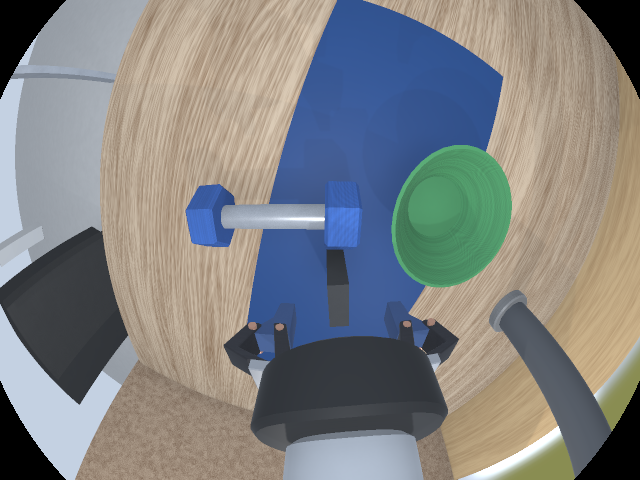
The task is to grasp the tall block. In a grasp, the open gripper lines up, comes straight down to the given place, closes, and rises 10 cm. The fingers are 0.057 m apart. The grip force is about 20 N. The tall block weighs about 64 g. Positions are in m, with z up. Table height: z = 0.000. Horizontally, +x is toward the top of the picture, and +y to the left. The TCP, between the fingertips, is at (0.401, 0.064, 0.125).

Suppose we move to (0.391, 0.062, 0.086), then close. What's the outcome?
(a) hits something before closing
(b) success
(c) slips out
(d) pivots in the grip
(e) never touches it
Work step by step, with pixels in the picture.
Open fingertips: (304, 289) and (375, 288)
Their height above the table: 0.086 m
Way in: clear.
Between the pads: nothing. They close 0.003 m short of it.
Answer: e

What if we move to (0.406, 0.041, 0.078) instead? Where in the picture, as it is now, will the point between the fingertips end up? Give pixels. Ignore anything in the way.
(366, 267)

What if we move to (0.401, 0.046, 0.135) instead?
(372, 323)
